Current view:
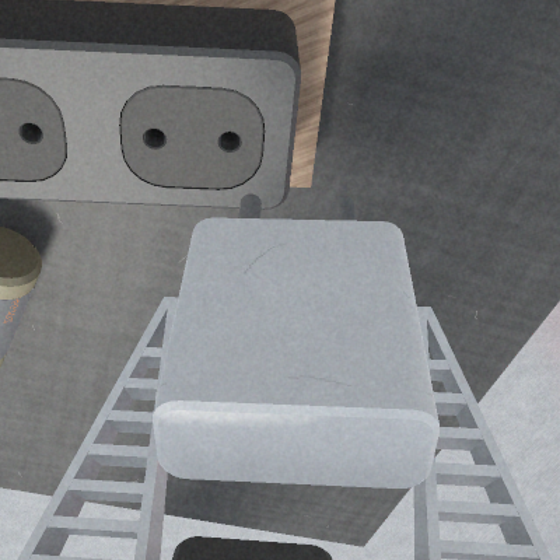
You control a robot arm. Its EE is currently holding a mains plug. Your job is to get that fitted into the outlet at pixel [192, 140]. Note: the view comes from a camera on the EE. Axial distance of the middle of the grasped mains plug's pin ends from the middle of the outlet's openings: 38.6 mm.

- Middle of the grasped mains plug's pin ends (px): (297, 202)
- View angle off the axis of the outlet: 30°
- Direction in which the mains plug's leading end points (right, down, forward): [0.07, -0.62, 0.78]
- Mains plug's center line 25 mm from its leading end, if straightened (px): (303, 281)
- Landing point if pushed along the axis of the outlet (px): (289, 112)
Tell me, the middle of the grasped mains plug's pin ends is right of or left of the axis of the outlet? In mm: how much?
Right, 24.1 mm
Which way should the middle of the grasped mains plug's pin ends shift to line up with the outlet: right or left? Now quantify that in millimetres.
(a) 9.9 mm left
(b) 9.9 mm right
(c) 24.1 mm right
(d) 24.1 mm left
d
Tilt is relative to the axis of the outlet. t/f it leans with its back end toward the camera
true
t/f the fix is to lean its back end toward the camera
false
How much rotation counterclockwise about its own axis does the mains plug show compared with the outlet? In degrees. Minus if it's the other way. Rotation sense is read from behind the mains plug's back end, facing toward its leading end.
4
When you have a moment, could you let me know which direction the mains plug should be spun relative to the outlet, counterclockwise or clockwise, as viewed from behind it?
Clockwise
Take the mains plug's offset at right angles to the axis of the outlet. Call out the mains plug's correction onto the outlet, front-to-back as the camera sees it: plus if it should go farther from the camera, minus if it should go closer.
+8.2 mm
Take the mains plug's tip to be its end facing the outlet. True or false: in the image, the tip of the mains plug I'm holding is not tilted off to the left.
True
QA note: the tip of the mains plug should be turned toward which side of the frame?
Left
